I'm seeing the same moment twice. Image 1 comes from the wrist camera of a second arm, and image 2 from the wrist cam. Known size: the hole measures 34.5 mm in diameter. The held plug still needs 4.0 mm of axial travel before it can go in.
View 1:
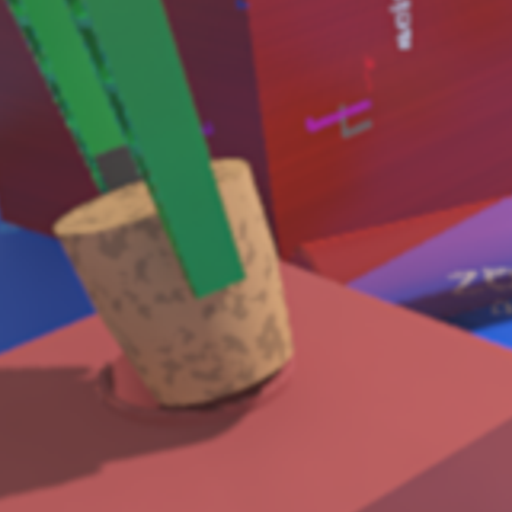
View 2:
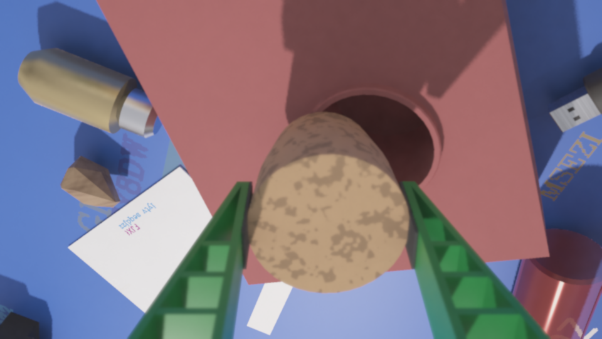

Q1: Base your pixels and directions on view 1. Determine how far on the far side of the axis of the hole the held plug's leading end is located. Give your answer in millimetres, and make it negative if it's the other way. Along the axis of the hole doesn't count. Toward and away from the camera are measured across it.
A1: -11
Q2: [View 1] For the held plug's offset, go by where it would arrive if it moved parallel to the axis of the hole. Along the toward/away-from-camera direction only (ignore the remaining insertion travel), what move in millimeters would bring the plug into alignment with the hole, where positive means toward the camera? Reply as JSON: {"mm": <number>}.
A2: {"mm": -11}
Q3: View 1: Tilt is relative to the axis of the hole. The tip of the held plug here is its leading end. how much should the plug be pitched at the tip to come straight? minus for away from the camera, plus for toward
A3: -11°
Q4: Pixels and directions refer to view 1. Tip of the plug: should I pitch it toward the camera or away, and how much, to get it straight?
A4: Away, 11°
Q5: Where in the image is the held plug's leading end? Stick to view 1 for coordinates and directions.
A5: [224, 371]
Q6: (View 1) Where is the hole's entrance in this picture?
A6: [196, 366]
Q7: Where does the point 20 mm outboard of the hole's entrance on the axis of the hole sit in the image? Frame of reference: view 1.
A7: [180, 274]
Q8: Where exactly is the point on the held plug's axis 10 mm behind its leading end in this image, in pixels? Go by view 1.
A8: [204, 324]
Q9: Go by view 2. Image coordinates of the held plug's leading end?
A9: [322, 158]
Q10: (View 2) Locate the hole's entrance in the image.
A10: [370, 150]
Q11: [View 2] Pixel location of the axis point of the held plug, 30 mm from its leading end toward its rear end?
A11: [327, 214]
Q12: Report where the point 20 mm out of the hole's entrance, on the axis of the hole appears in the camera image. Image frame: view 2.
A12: [359, 194]
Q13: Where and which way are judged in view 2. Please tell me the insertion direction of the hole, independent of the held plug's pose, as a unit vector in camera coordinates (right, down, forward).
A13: [0.23, -0.57, 0.79]
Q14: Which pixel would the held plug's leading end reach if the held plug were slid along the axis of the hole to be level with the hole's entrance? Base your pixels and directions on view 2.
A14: [325, 151]
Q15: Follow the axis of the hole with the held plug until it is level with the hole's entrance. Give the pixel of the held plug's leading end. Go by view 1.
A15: [227, 389]
